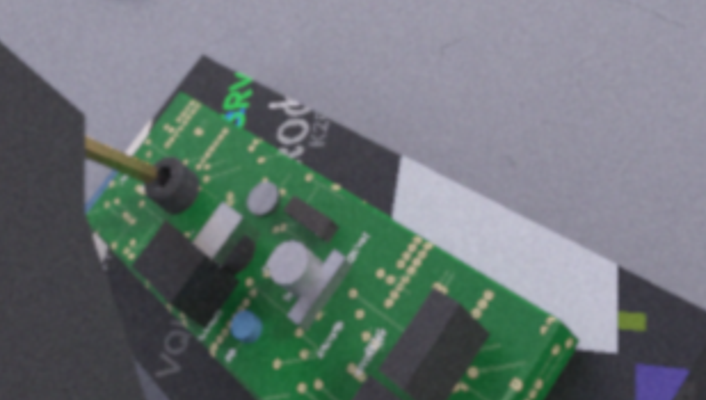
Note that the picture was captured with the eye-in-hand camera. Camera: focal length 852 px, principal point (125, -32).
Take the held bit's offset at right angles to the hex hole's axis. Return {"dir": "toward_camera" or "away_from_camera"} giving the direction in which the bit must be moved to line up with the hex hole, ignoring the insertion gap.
{"dir": "toward_camera"}
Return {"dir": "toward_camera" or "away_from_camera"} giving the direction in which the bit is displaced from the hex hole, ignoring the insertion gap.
{"dir": "away_from_camera"}
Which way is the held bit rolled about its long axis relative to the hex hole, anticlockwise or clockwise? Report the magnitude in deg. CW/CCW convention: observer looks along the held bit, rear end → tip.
Hard to tell from this view: somewhere between 46° clockwise and 8° clockwise. I'd look again from closer, or from another side.
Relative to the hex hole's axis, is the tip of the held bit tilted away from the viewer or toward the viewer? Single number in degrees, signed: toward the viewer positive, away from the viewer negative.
-12
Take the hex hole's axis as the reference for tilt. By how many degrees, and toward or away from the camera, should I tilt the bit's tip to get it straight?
12 degrees, toward the camera.
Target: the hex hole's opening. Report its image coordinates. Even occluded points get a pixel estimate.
(161, 176)
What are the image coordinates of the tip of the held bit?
(149, 174)
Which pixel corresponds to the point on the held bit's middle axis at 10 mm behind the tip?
(109, 157)
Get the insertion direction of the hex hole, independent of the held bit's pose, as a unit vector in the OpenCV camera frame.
[0.62, 0.61, 0.49]
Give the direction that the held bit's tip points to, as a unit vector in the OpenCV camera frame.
[0.61, 0.41, 0.67]
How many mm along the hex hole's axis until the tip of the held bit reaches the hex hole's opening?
1 mm
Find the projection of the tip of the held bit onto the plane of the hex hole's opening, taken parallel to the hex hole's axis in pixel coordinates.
(151, 175)
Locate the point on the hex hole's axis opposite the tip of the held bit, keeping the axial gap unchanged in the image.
(159, 175)
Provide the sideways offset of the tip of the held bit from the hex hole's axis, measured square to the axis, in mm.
2 mm
